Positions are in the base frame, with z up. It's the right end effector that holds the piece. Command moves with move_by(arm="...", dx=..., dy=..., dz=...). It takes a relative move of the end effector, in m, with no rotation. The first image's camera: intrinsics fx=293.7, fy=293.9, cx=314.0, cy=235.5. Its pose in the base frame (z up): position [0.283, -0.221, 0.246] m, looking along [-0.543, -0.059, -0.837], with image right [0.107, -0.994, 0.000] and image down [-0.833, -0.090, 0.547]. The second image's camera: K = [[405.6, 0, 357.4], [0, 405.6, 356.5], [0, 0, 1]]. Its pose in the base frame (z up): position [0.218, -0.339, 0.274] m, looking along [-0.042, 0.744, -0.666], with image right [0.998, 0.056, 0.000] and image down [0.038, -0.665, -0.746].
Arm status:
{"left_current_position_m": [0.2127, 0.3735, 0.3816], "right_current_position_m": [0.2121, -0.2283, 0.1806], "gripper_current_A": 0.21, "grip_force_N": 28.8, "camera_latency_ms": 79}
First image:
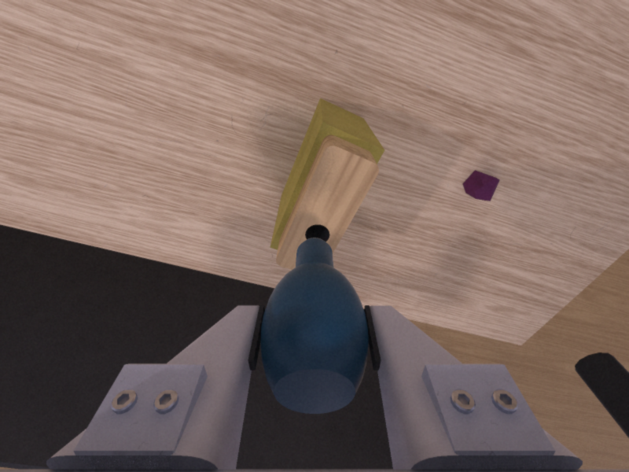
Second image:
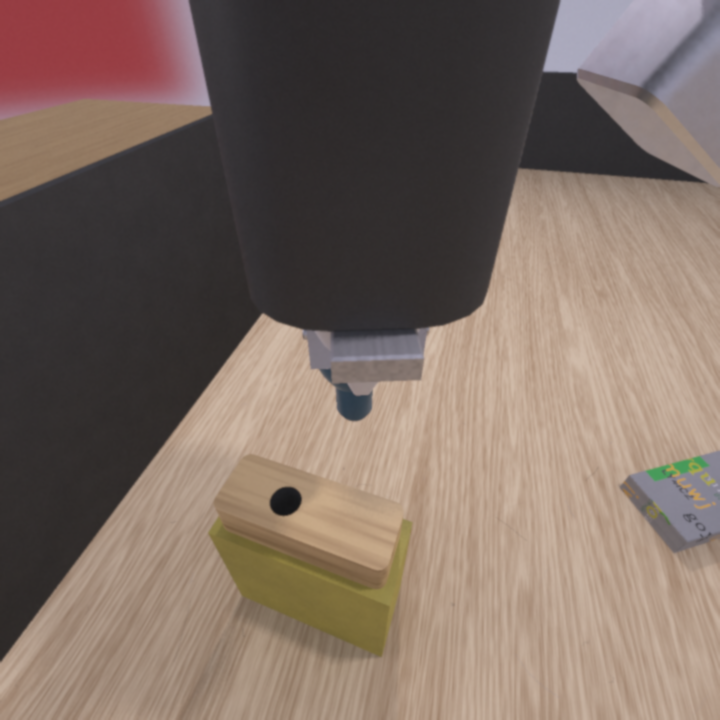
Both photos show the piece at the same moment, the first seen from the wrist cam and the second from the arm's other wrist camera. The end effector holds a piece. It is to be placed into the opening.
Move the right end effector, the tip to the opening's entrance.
move_by(arm="right", dx=-0.0357, dy=-0.0059, dz=-0.0667)
